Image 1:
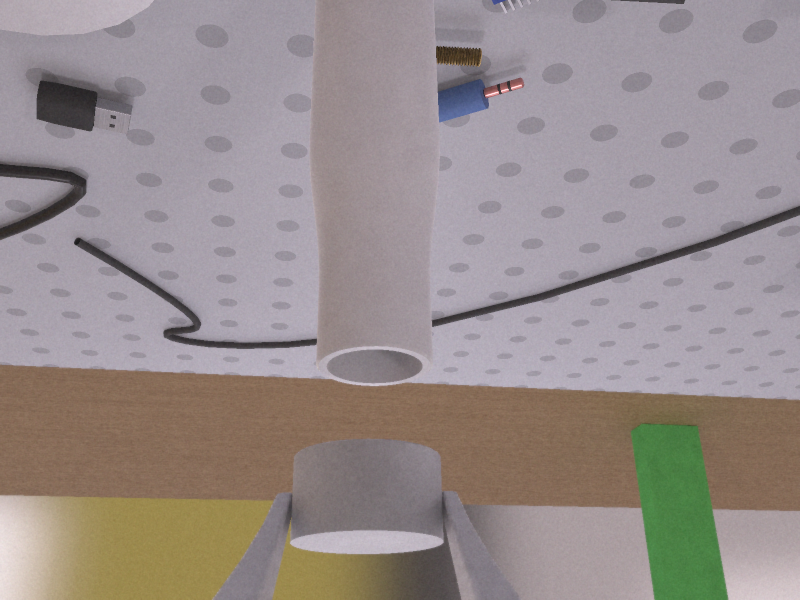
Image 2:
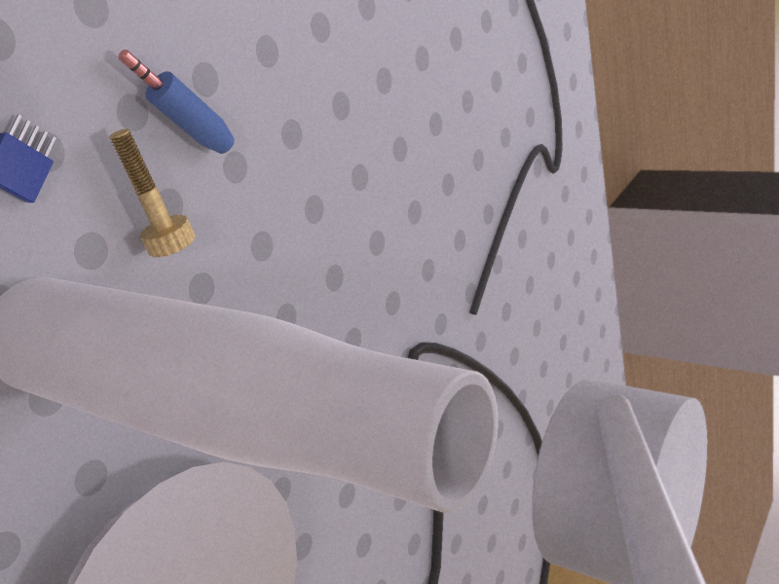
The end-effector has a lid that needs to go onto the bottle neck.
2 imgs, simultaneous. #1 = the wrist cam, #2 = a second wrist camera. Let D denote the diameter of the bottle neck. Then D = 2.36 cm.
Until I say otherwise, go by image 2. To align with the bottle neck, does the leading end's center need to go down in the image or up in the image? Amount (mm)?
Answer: 0 mm
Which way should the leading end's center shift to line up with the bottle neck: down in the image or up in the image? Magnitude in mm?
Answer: 0 mm
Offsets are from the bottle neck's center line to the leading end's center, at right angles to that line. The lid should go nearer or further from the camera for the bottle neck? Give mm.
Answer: Nearer, 2 mm.
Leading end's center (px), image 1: [367, 458]
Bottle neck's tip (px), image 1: [374, 367]
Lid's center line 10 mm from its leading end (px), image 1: [367, 510]
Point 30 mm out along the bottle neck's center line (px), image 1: [374, 518]
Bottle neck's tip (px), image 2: [464, 442]
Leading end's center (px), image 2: [572, 470]
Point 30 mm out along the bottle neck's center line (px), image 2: [645, 488]
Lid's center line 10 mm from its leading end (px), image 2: [637, 486]
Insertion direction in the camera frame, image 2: [-0.80, -0.11, 0.59]
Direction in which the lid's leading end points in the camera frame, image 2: [-0.80, -0.11, 0.59]
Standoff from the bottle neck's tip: 18 mm
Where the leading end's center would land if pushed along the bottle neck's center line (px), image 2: [469, 443]
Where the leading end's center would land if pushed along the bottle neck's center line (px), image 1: [367, 368]
